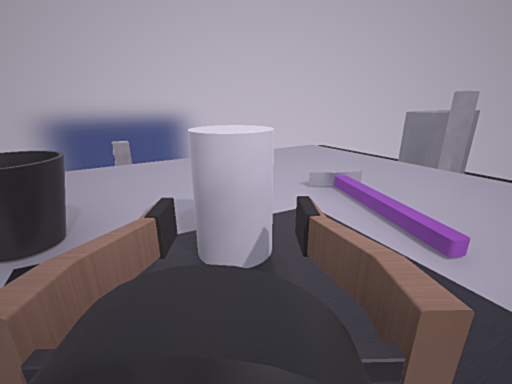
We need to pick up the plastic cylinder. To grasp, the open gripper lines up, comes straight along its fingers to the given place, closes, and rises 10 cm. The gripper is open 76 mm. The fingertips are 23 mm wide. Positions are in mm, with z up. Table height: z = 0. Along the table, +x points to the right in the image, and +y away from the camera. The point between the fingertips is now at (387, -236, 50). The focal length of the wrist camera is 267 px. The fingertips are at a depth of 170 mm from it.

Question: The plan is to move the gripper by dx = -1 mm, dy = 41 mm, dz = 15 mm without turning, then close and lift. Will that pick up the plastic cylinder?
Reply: Yes

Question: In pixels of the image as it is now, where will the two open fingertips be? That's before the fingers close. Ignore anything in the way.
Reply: (187, 176) and (287, 175)

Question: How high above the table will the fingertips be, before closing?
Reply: 65 mm

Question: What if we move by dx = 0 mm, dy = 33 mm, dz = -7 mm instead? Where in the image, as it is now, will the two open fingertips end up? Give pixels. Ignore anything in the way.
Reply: (189, 207) and (289, 206)

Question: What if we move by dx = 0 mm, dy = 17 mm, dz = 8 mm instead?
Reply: (182, 194) and (292, 193)

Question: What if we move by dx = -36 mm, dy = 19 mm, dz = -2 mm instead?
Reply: (132, 207) and (240, 206)

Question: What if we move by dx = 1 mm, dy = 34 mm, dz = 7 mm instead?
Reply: (189, 188) and (290, 187)
